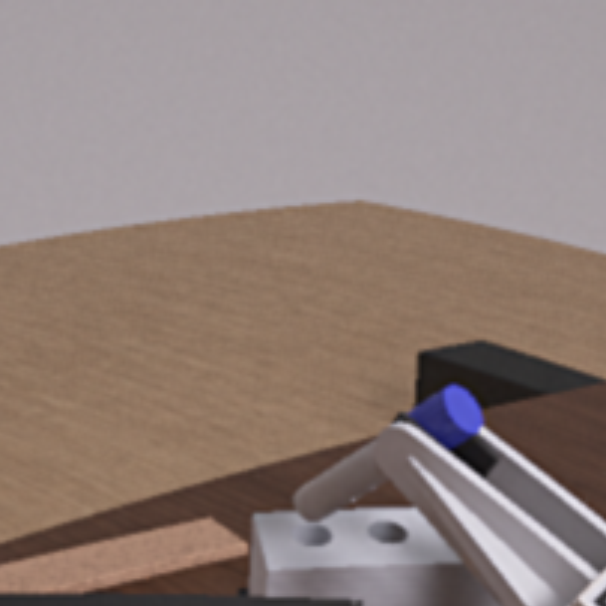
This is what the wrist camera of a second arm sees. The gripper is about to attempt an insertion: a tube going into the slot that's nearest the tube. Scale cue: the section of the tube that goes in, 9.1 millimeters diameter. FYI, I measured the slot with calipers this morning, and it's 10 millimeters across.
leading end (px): (307, 507)
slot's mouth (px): (311, 534)
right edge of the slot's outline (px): (332, 536)
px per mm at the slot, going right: 4.2
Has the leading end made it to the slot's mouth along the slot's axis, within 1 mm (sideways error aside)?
no
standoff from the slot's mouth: 8.4 mm
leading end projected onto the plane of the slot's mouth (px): (305, 536)
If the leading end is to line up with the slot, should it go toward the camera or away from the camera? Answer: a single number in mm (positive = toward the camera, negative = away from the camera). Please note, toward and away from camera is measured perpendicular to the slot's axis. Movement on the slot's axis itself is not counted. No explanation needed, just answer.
-0.9
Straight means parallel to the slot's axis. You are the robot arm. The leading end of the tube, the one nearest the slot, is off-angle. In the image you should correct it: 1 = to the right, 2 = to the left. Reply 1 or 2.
1
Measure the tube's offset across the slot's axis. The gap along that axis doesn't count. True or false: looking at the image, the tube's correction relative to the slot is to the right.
True
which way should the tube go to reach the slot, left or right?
right
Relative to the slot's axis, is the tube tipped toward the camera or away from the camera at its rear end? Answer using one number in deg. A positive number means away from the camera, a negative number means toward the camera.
-21
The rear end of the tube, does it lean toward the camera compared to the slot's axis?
yes
